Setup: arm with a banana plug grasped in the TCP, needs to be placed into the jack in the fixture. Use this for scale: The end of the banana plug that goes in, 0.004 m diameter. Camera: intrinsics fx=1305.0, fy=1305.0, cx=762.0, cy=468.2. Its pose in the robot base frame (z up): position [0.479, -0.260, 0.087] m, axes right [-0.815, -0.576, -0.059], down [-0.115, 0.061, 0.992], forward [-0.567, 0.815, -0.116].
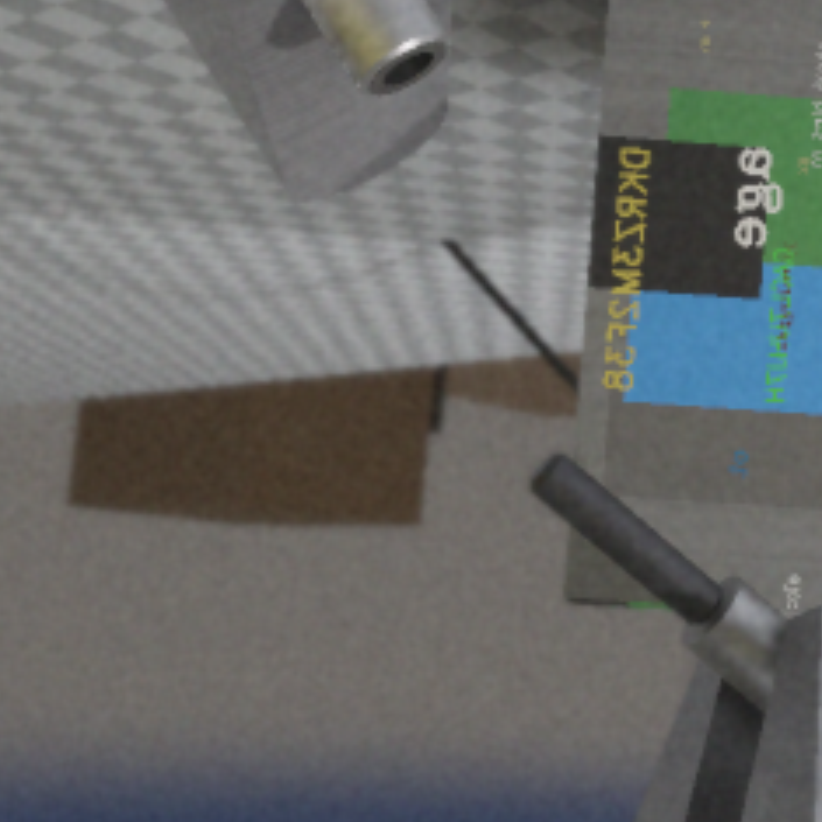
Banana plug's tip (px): (541, 467)
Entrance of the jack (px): (407, 69)
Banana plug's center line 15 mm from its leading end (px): (683, 587)
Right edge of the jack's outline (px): (432, 54)
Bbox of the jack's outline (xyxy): [382, 51, 432, 86]
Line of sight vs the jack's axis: 71.1°
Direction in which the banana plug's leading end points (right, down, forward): [-0.71, -0.64, -0.28]
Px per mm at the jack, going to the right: 12.3
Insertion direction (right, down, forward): [-0.53, -0.84, -0.05]
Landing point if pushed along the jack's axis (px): (300, 95)
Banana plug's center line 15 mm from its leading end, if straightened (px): (645, 629)
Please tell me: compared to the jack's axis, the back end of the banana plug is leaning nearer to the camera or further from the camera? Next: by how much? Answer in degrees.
Further, 12.1°
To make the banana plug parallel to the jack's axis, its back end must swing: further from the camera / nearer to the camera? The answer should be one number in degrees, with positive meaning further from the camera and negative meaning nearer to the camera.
-12.1
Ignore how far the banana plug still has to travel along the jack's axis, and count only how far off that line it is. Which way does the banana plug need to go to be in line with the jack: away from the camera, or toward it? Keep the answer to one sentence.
It needs to go away from the camera.
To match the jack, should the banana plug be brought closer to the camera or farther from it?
Farther
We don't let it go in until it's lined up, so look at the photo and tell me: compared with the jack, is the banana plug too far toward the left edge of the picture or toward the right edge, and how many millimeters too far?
Toward the left edge, 8.1 mm
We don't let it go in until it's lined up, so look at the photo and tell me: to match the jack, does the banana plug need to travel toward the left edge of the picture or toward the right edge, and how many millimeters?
Toward the right edge, 8.1 mm
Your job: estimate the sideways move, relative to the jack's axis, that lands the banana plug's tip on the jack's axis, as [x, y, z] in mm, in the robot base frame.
[-8.8, 2.5, -5.5]
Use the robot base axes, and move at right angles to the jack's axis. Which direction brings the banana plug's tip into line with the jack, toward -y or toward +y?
+y
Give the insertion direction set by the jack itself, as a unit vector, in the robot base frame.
[0.56, 0.21, -0.80]
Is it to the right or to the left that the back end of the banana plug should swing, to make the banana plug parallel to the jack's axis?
Left
